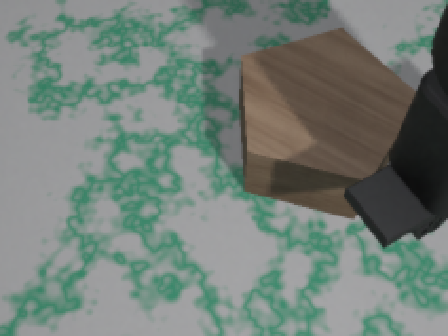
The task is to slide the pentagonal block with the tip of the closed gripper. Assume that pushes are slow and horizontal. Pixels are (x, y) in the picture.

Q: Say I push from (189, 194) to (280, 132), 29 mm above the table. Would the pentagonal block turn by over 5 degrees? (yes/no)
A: no

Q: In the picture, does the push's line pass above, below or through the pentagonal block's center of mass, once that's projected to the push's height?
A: Through it
